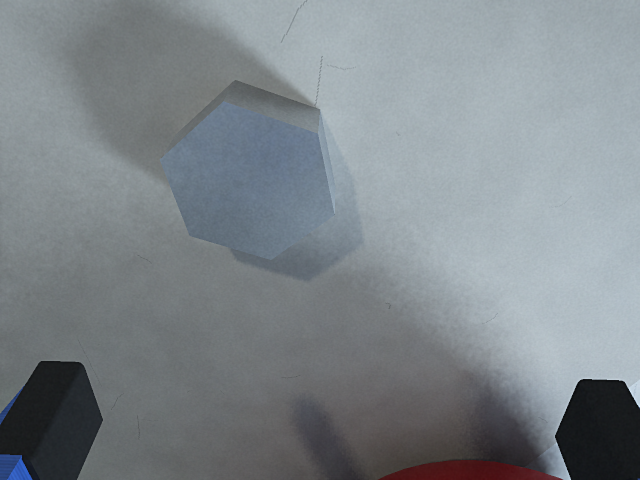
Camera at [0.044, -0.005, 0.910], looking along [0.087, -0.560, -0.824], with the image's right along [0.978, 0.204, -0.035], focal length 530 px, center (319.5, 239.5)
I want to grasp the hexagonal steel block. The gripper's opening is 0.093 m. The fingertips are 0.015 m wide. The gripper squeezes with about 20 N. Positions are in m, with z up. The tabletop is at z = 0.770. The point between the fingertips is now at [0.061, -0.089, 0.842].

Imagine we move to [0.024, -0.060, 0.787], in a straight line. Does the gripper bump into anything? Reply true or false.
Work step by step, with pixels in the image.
Path of the gripper's tip: [327, 400] to [209, 119]
Height above the table: 0.072 m to 0.017 m
Nothing is in the way.
Answer: false

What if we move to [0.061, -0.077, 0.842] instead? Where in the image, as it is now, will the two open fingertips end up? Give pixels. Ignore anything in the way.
[92, 350] and [595, 367]

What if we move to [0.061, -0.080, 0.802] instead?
[154, 241] and [526, 252]

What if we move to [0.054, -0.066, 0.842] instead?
[52, 302] and [590, 319]

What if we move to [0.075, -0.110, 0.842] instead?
[162, 463] and [580, 479]

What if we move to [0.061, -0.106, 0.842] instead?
[97, 442] and [527, 458]

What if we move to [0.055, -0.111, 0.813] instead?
[116, 352] and [467, 364]
